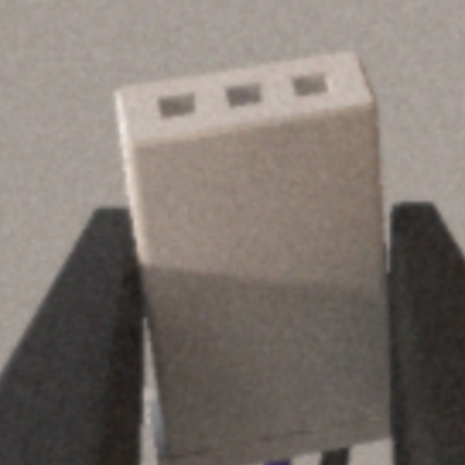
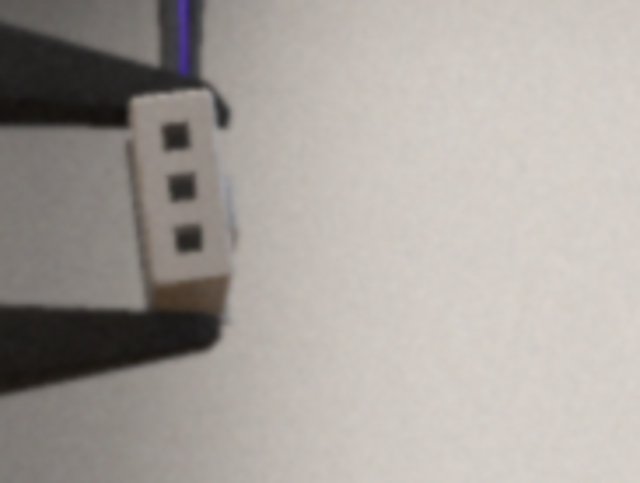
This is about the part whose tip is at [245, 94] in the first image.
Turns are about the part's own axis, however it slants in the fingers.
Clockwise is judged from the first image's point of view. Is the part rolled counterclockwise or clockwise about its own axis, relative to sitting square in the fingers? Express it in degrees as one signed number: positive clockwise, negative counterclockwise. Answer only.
-9.1
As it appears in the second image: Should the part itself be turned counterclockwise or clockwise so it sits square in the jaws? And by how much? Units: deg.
Clockwise, 9.1 deg
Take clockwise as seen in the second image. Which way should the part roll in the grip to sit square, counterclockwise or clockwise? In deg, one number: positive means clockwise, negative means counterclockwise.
9.1
